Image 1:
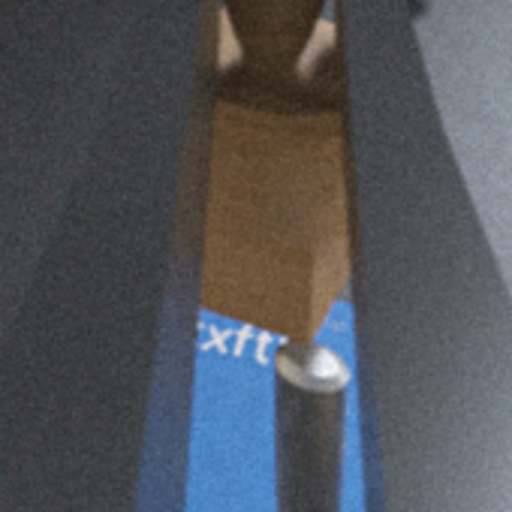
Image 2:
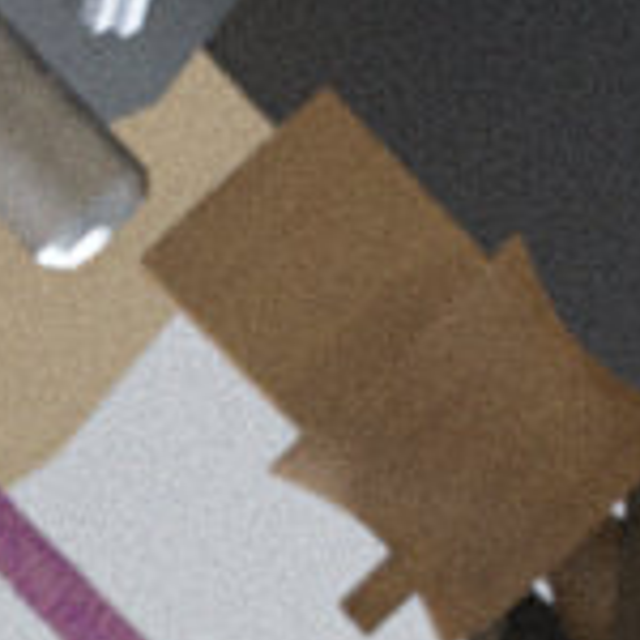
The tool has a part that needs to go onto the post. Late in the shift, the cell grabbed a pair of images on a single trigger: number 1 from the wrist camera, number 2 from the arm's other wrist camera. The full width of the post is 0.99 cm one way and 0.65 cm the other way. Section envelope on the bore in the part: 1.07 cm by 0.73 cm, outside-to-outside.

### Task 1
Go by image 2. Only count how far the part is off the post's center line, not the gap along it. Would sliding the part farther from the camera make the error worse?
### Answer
Yes
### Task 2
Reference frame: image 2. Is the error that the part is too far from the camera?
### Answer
Yes
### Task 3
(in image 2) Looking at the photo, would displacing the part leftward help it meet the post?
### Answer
Yes
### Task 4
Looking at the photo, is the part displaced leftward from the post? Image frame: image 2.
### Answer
No
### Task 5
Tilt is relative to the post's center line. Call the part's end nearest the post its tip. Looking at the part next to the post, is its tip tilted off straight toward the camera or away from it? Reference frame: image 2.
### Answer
Its tip is tilted off toward the camera.
